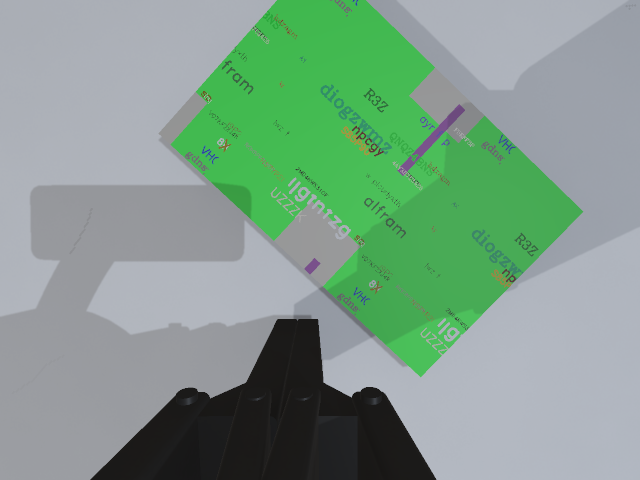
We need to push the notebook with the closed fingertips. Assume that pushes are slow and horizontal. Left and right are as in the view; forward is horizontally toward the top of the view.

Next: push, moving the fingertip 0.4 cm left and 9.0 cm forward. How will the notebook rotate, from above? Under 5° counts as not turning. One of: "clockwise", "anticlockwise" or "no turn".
clockwise
